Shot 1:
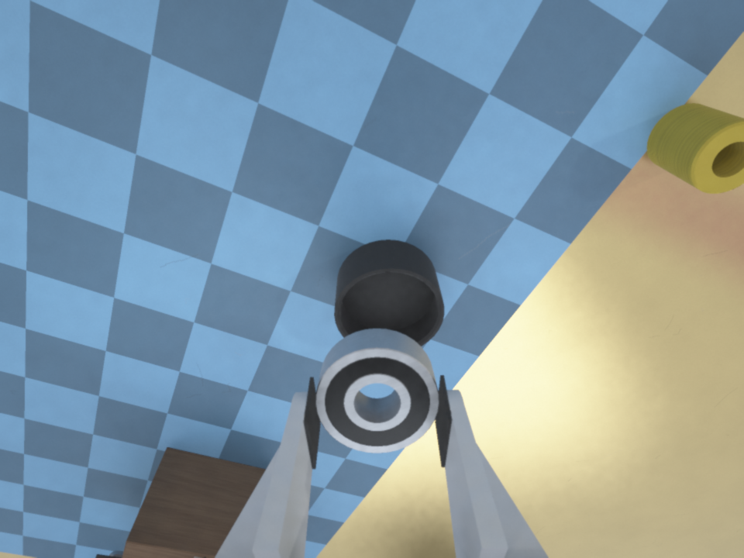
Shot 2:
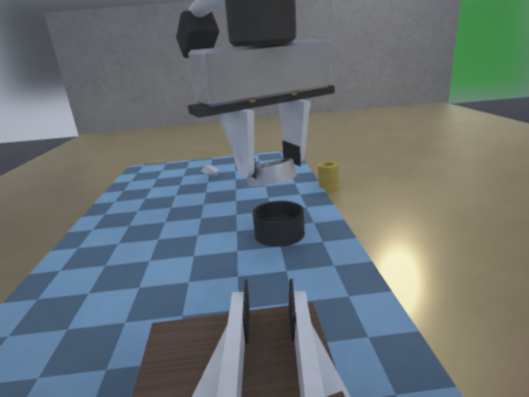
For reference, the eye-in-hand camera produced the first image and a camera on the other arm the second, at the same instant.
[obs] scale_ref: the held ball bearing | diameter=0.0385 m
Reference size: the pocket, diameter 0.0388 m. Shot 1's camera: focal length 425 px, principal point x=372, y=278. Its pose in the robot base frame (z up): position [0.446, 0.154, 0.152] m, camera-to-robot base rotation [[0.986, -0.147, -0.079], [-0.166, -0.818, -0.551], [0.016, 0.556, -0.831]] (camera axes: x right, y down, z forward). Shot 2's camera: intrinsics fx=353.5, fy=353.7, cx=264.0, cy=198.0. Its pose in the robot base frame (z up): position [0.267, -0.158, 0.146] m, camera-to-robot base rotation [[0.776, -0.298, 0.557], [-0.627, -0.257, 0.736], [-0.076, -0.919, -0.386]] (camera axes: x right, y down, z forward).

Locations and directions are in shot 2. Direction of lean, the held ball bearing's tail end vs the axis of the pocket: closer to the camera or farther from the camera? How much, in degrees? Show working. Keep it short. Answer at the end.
If it were straight, the held ball bearing would be seen about 70° from end-on
It's seen about 83° from end-on
Its tail end leans 83 - 70 = 13° farther from the camera, so its leading end points closer to the camera
=> farther, 13 deg
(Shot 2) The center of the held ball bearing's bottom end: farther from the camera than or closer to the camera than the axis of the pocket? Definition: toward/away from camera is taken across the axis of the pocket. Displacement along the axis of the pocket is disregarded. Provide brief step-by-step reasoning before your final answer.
Shot 2: leading end at x=272, y=180, pocket at x=278, y=210
Shot 1: leading end at x=376, y=379, pocket at x=389, y=315
Let g be the gap along the axis, d the offset away from shot 2's camera, and s the offset to the right in shot 2
s ≈ -2.8 mm
In shot 2 it looks 24.2 mm out along the axis: 0.91 g + 0.42 d = 24.2
In shot 1 it looks 21.5 mm out along the axis: 0.63 g - 0.64 d + 0.44 s = 21.5
Solving: g = 29.6 mm, d = -6.4 mm
=> closer
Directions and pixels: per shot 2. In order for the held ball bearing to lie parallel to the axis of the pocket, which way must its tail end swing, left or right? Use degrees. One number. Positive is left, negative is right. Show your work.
Leading end at x=272, y=180
10 mm back along its center line: x=269, y=167
If it were straight, that would be at x=271, y=168
The difference has a component of 1.8 px left
At about 1.28 px/mm, that's 1.8 / 1.28 = 1.4 mm
Its tail end leans asin(1.4 / 10) = 8° that way, so its leading end points right
=> -8
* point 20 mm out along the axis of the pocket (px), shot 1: x=392, y=350
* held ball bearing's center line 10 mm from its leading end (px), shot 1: x=377, y=397
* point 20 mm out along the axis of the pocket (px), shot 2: x=276, y=188
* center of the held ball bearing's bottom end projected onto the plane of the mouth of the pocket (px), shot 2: x=274, y=214
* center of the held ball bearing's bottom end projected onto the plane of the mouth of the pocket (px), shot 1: x=375, y=323
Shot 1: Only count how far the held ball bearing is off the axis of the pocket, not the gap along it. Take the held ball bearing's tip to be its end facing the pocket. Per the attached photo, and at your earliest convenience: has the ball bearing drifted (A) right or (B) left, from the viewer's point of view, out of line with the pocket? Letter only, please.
B
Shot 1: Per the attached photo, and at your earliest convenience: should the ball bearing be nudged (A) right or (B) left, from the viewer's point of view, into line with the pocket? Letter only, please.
A
